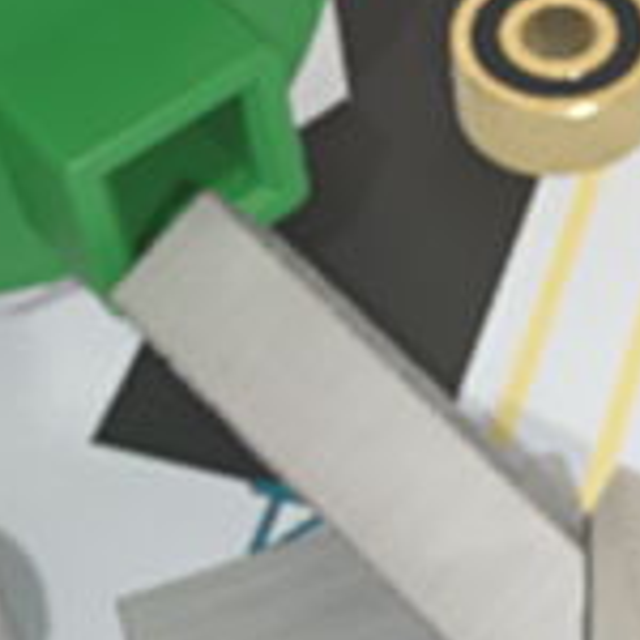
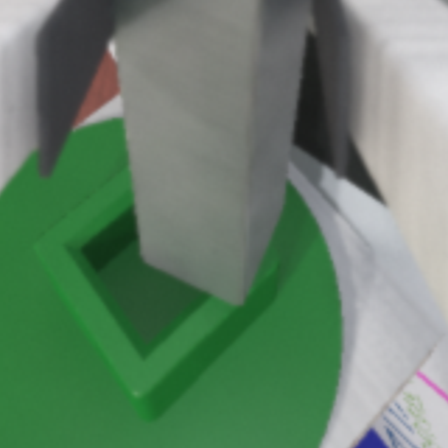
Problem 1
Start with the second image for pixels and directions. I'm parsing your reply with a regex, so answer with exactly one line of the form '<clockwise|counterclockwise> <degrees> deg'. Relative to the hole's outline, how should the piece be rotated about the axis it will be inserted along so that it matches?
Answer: clockwise 25 deg

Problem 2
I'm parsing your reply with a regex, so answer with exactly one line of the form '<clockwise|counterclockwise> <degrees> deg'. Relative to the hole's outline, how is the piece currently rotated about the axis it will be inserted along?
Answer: counterclockwise 25 deg

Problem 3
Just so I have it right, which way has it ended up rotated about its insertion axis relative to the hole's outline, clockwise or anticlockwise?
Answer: Anticlockwise

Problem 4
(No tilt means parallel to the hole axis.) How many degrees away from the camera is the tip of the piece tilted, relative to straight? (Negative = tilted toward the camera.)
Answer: -3°

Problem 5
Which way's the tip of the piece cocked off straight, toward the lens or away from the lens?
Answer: Toward

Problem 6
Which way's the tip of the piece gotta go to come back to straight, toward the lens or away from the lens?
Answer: Away

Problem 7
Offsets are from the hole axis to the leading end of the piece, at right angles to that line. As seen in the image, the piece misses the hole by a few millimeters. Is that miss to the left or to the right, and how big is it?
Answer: To the right, 11 mm

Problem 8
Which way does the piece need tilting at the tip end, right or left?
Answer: Right

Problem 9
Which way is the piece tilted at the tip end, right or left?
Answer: Left

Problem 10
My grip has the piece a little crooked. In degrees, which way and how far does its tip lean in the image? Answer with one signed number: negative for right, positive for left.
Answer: 2°
